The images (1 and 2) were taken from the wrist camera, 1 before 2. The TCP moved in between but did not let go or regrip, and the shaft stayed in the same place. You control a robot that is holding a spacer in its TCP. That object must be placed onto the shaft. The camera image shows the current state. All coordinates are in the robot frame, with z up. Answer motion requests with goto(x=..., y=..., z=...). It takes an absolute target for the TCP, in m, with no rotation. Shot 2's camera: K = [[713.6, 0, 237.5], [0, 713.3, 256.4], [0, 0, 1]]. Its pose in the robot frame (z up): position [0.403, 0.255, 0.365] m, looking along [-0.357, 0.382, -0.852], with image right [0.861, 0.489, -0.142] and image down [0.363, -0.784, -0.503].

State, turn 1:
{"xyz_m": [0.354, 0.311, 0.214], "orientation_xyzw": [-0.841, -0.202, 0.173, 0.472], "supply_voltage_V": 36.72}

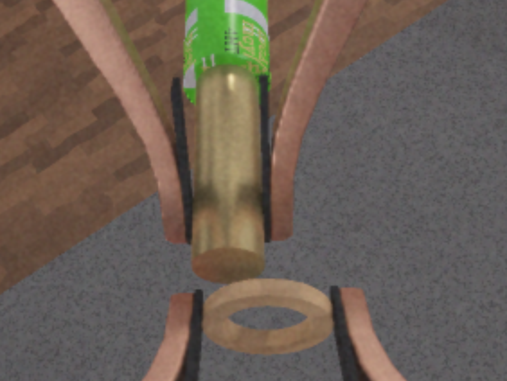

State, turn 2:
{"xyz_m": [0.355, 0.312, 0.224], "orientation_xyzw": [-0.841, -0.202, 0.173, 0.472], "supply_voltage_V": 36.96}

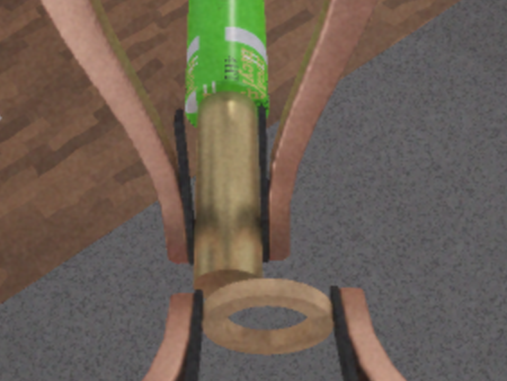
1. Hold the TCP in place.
goto(x=0.355, y=0.312, z=0.224)

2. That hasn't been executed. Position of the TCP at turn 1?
[0.354, 0.311, 0.214]
